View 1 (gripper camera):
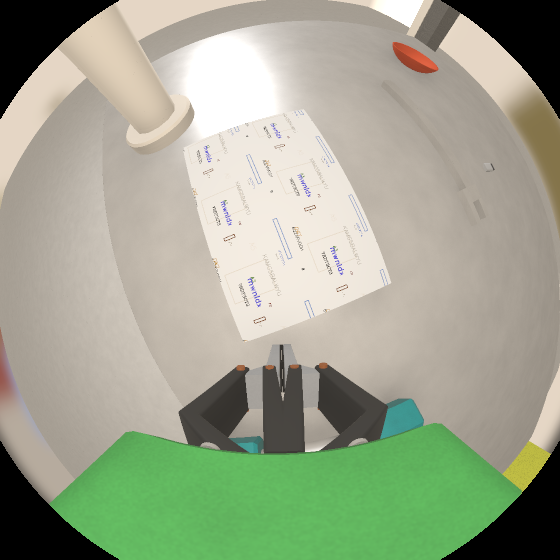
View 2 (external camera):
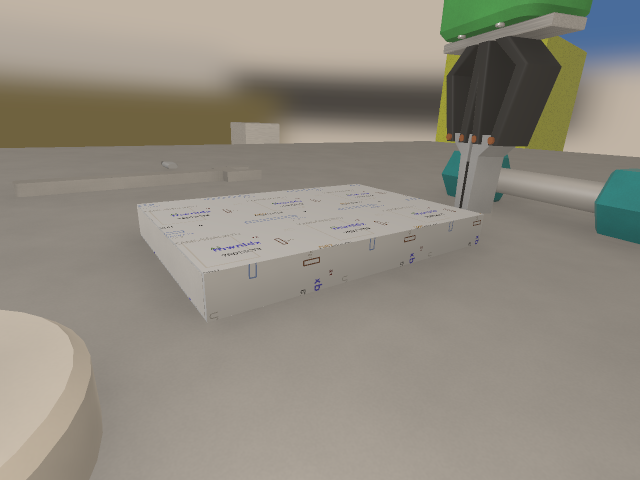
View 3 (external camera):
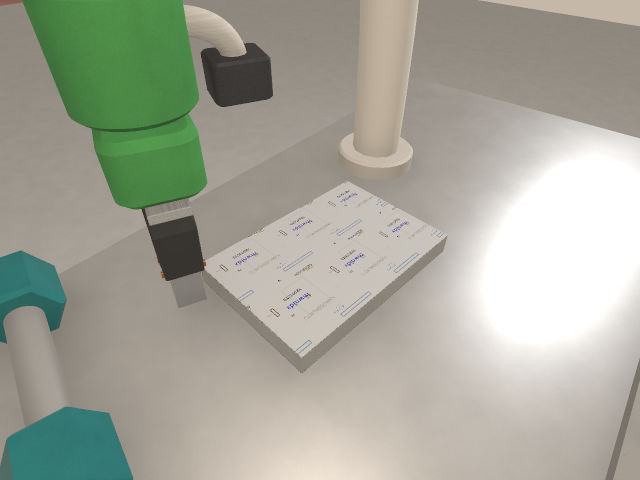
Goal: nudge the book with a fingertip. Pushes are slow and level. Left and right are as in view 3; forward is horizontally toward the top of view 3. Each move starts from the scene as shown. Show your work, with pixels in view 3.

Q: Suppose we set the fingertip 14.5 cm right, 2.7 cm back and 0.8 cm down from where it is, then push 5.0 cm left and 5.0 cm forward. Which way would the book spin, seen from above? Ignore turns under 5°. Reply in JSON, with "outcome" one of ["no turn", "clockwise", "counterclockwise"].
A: Center of mass: (329, 257)
Path: (380, 334) to (313, 283)
Looking along the push, its line passes 3.0 cm left of the center of mass.
Pushing on the left turns it clockwise.
Answer: {"outcome": "clockwise"}

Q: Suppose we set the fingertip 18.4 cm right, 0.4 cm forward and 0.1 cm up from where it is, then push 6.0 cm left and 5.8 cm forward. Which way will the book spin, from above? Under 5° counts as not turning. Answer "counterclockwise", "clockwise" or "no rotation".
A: Center of mass: (329, 257)
Path: (428, 296) to (347, 245)
Looking along the push, its line passes 1.8 cm right of the center of mass.
Pushing on the right turns it counterclockwise.
Answer: counterclockwise

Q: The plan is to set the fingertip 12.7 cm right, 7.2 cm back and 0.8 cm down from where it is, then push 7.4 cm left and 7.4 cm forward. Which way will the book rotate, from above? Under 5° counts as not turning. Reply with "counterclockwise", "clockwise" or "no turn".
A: Center of mass: (329, 257)
Path: (360, 391) to (260, 303)
Looking along the push, its line passes 7.5 cm left of the center of mass.
Pushing on the left turns it clockwise.
Answer: clockwise

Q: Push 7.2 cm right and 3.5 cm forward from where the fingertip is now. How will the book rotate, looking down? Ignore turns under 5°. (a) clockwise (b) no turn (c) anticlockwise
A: Center of mass: (329, 257)
Path: (190, 297) to (287, 266)
The line of the push goes through the center of mass.
That leaves almost no lever to turn it.
Answer: b

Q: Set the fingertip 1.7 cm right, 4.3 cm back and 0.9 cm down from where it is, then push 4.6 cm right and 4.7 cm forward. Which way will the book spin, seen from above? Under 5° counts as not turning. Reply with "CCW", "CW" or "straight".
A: Center of mass: (329, 257)
Path: (202, 352) to (273, 302)
Looking along the push, its line passes 0.2 cm right of the center of mass.
That leaves almost no lever to turn it.
Answer: straight

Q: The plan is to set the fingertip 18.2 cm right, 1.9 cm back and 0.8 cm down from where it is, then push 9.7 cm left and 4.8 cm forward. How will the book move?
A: Center of mass: (329, 257)
Path: (427, 327) to (302, 279)
Looking along the push, its line passes 3.1 cm left of the center of mass.
Pushing on the left turns it clockwise.
Answer: It slides, and turns clockwise by about 30° (seen from above).

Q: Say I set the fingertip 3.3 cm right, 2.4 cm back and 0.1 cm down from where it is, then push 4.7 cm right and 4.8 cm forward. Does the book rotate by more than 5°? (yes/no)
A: Center of mass: (329, 257)
Path: (228, 324) to (296, 277)
The line of the push goes through the center of mass.
That leaves almost no lever to turn it.
Answer: no

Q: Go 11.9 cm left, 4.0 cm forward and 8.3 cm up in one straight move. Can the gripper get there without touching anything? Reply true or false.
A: Path of the gripper's tip: (190, 297) to (13, 173)
Height above the table: 1.4 cm to 9.8 cm
Nothing is in the way.
Answer: true
